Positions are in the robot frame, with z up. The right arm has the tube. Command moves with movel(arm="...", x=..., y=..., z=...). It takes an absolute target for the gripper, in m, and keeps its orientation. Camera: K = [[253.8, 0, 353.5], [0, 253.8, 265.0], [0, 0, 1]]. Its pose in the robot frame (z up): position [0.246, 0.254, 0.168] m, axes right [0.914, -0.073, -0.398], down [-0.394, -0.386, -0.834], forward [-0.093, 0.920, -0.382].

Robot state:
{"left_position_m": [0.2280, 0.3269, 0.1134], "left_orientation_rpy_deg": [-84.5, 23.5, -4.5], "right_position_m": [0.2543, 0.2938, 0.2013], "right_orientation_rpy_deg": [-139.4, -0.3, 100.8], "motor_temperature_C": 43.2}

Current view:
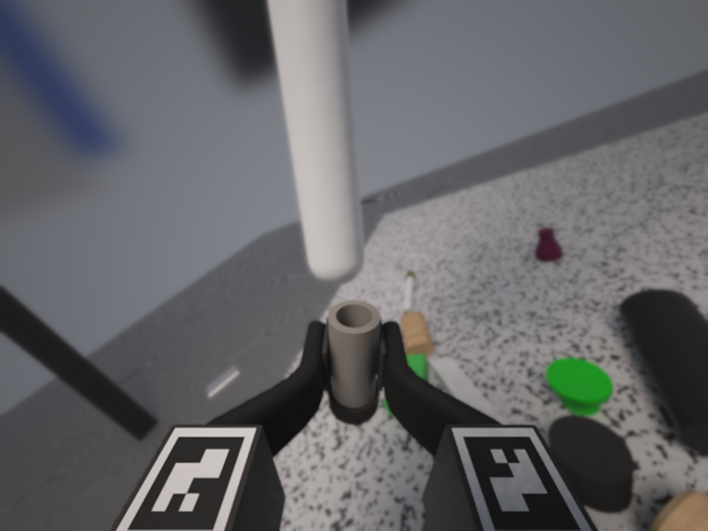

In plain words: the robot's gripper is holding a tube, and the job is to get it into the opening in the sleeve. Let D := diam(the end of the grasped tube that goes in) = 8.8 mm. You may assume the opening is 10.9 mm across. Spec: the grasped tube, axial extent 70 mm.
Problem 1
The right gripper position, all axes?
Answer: [0.2543, 0.2938, 0.2013]

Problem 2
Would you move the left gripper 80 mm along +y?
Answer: movel(arm="left", x=0.2280, y=0.4069, z=0.1134)

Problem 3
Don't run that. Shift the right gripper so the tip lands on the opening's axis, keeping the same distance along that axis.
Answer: movel(arm="right", x=0.2591, y=0.3182, z=0.2015)
